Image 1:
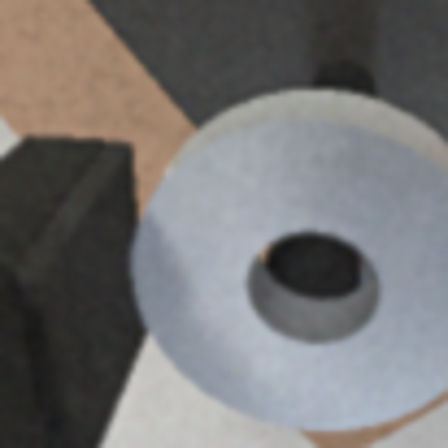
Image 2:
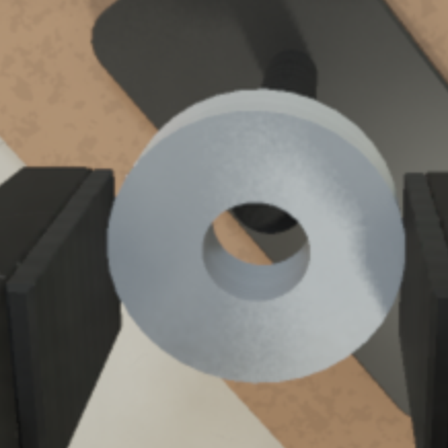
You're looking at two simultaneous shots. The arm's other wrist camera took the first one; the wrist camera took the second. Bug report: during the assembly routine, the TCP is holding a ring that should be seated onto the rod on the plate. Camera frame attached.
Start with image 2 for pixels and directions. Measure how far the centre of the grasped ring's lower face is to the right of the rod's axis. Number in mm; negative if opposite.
-0.3

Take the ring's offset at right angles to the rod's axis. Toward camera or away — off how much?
3.0 mm away from the camera.

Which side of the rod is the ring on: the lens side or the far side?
the far side
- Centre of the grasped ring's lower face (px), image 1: (320, 248)
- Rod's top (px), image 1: (312, 273)
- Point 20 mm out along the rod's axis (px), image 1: (290, 398)
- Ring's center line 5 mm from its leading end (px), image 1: (315, 274)
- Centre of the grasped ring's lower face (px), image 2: (262, 219)
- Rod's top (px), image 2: (269, 196)
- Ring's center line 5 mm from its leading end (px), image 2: (258, 240)
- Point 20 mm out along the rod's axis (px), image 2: (252, 289)
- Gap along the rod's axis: 0.1 mm
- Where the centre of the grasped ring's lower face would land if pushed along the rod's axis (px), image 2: (262, 219)
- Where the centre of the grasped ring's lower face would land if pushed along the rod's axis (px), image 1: (320, 247)

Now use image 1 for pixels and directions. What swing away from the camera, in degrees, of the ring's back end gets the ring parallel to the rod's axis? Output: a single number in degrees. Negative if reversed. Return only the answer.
0

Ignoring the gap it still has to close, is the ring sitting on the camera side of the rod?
Yes

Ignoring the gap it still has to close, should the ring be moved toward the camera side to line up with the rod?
No
